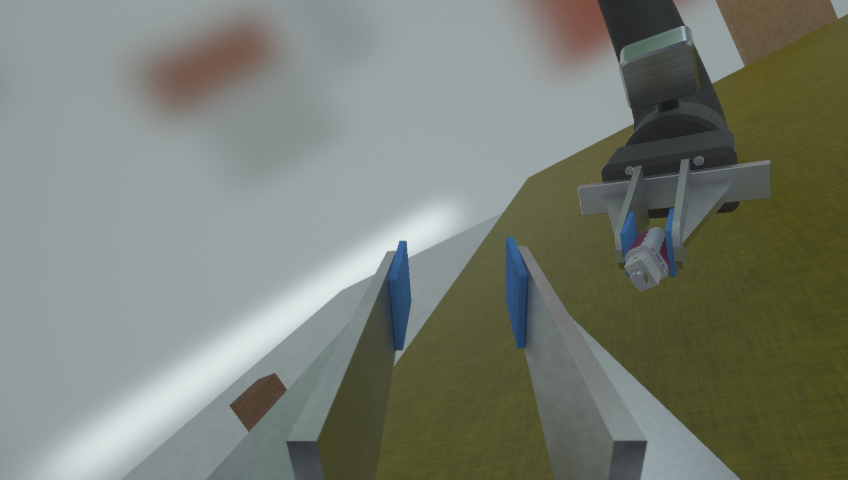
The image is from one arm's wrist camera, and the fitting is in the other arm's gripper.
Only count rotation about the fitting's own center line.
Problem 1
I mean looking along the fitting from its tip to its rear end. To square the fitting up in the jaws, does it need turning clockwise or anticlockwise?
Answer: Clockwise

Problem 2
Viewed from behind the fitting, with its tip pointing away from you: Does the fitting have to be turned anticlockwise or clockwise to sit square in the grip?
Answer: Anticlockwise

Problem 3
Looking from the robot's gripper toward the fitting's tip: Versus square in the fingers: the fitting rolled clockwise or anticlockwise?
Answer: Clockwise

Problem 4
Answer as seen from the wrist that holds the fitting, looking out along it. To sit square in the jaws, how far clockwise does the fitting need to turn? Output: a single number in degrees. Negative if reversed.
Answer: -25

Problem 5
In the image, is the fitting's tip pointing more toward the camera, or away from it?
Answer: Toward
